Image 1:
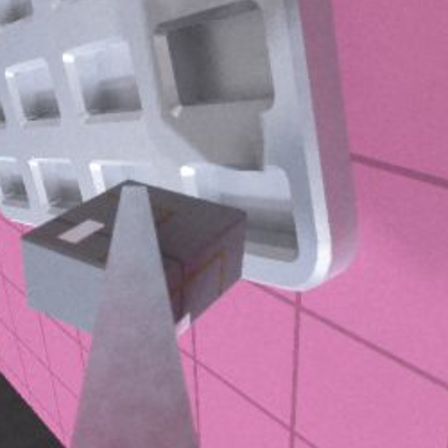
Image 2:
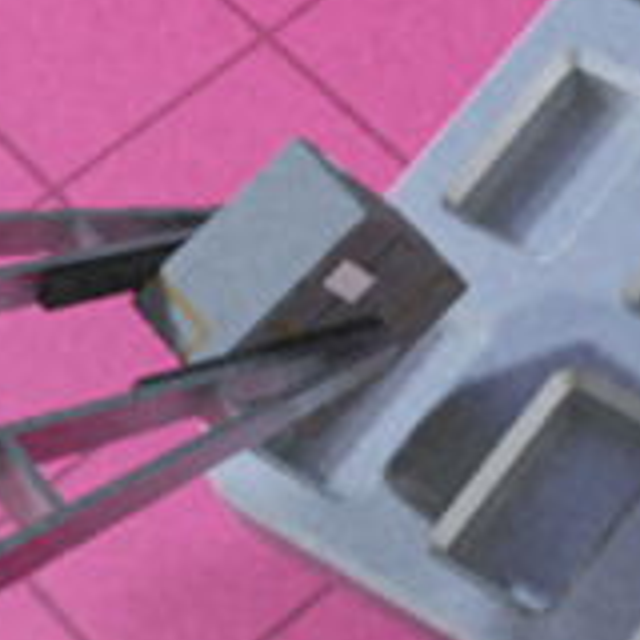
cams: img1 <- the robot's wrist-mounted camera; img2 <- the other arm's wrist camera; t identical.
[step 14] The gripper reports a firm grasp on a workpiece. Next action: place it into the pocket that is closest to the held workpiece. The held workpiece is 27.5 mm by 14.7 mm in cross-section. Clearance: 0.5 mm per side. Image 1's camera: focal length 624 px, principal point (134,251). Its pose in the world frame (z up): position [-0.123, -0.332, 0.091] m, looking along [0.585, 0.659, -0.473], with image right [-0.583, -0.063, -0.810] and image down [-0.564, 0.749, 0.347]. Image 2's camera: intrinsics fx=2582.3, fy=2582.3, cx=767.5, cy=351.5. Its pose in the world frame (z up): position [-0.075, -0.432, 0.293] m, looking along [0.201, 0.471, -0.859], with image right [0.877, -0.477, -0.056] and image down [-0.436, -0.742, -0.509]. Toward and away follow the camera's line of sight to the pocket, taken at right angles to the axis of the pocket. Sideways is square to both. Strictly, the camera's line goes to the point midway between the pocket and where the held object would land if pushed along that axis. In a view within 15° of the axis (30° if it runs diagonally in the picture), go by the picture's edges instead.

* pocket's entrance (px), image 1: (235,209)
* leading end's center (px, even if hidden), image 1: (183,227)
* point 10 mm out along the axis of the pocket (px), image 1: (198,225)
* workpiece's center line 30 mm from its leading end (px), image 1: (87,293)
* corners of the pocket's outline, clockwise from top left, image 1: (185,171), (279,175), (292,254), (199,237)
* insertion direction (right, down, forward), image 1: [0.81, -0.35, 0.47]
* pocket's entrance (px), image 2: (369,383)
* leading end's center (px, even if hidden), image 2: (359,327)
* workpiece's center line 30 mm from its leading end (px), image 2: (253,260)
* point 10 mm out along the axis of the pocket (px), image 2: (354,343)
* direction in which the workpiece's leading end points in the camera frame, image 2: [0.25, 0.24, 0.94]
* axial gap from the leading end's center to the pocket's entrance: 13 mm
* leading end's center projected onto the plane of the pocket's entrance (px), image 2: (378,379)
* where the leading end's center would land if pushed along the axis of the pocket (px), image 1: (231,206)
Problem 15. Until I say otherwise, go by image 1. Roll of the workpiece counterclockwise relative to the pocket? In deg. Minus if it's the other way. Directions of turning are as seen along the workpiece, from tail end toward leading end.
-17
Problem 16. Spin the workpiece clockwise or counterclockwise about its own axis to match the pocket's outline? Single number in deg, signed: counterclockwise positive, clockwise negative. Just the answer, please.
17
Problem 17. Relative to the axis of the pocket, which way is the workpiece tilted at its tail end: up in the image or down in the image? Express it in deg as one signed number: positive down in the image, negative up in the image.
7
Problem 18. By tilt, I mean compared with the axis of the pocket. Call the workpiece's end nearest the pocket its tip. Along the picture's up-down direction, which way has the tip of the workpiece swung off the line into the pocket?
Upward
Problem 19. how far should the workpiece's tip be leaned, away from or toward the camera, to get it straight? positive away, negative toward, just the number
-18°
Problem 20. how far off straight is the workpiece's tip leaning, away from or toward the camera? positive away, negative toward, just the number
+18°
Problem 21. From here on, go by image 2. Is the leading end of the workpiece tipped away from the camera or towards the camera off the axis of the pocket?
away
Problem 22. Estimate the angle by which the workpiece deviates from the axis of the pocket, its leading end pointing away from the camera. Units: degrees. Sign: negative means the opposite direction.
11
